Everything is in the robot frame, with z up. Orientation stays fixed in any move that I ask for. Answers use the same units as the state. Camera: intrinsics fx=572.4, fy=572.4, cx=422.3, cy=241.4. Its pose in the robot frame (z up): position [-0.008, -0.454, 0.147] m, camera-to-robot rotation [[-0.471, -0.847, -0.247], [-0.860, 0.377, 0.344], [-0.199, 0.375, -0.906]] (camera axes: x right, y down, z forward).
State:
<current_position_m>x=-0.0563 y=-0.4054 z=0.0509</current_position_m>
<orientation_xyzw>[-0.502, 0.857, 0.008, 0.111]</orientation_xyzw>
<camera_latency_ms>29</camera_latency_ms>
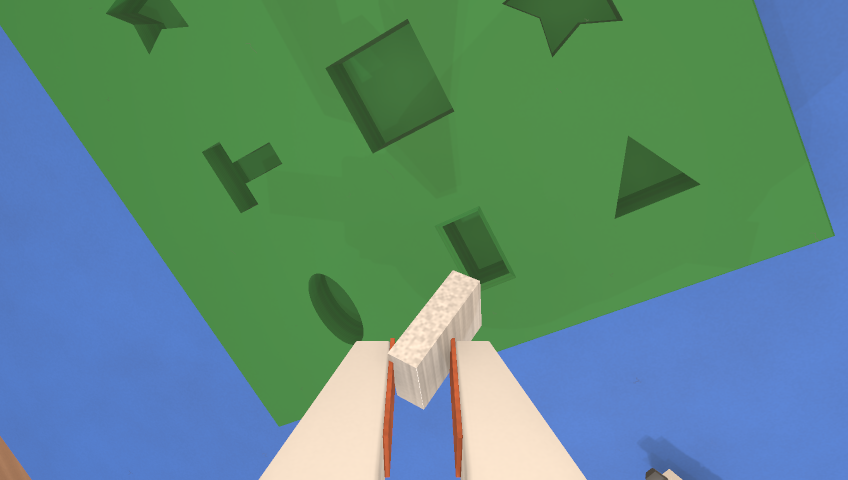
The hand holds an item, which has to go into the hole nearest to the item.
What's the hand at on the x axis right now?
-0.0563
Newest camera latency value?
29 ms
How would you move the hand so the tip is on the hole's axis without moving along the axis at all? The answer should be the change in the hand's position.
x=0.0020 y=-0.0002 z=0.0000
